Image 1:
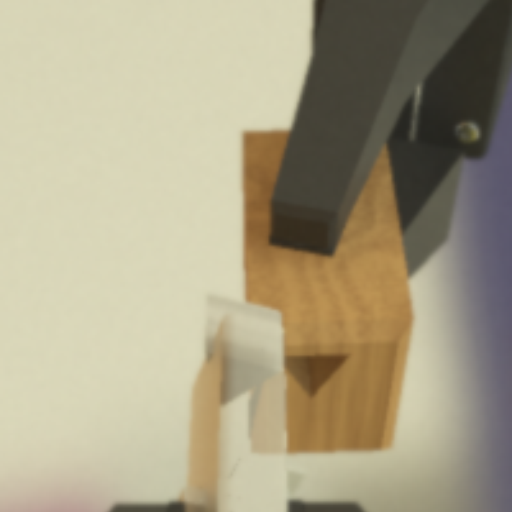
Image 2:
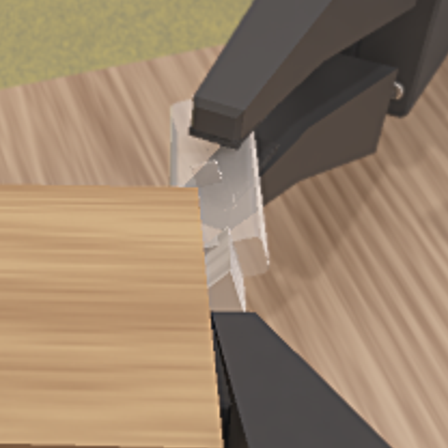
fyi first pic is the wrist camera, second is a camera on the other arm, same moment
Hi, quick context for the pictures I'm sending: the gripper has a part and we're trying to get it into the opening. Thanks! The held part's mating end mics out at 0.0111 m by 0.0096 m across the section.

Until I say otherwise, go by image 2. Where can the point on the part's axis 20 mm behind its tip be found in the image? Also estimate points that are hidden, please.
(216, 226)

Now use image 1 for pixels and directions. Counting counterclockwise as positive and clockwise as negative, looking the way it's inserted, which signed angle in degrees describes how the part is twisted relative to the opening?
-20°

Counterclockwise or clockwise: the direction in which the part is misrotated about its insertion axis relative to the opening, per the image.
clockwise

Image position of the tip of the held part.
(236, 317)

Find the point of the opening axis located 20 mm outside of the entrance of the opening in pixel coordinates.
(321, 472)

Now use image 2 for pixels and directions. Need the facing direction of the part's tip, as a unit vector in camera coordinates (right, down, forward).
[-0.08, 0.69, -0.72]

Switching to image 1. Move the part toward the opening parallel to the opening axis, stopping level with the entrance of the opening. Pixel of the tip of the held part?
(236, 304)

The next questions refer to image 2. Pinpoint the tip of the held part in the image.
(220, 298)

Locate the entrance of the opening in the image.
(136, 254)

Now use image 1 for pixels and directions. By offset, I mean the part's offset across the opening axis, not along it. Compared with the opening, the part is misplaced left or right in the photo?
Left

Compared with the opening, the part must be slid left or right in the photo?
Right

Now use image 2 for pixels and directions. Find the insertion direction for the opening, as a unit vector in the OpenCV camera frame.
[-0.04, 0.72, -0.70]

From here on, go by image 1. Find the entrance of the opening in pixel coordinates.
(312, 370)

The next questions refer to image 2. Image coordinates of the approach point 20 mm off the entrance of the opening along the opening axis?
(135, 179)

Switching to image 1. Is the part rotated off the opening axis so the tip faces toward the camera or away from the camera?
away

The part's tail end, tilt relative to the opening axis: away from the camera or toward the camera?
toward

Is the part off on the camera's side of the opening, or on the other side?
the camera's side

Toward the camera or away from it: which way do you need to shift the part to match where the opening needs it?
Away

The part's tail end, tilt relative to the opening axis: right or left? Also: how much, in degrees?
2° left

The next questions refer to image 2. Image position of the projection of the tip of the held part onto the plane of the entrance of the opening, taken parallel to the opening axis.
(221, 308)

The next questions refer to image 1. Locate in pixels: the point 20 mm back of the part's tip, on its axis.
(235, 420)

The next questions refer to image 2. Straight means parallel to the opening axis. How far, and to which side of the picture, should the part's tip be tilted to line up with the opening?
2° to the right

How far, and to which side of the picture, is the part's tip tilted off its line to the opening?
2° to the left
